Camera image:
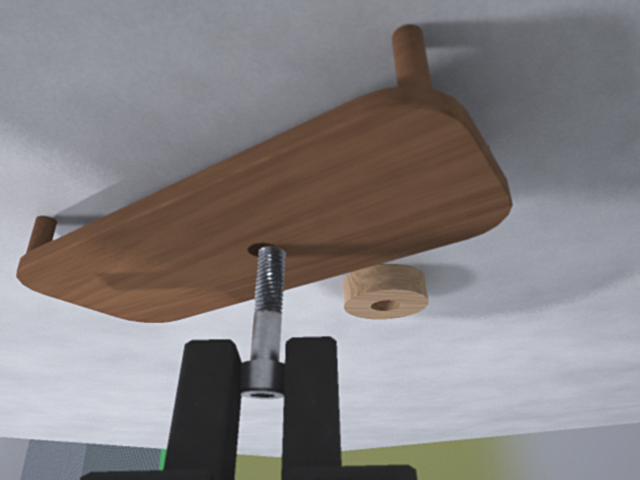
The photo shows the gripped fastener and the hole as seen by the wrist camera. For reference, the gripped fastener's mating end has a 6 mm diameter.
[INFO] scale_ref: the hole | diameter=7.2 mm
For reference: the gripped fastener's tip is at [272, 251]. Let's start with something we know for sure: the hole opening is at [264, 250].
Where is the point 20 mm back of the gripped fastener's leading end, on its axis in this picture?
[266, 341]
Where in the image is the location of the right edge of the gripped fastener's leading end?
[285, 252]
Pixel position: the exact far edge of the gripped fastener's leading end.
[272, 257]
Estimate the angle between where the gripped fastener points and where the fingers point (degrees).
11.2
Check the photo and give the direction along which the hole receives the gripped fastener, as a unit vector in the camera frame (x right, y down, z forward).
[-0.02, -0.88, 0.47]
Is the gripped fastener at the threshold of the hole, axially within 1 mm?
yes
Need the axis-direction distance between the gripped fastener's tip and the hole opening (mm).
0.3
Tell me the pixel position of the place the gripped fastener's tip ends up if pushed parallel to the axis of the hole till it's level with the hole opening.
[272, 250]
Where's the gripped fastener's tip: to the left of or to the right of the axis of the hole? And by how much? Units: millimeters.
1.8 mm right
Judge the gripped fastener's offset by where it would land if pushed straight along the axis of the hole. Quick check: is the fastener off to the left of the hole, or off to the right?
It's off to the right.
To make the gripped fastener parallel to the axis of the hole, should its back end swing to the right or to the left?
right
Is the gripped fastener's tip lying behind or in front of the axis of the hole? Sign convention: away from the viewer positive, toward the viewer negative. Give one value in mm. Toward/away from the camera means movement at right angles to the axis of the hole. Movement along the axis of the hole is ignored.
0.0
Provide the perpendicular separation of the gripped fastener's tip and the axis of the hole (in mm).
1.8
